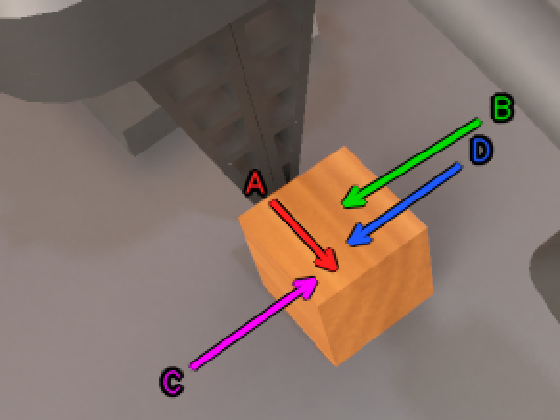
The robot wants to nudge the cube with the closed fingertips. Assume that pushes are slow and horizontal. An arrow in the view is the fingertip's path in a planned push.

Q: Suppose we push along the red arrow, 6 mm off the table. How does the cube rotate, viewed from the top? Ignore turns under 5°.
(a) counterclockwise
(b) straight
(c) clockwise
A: b
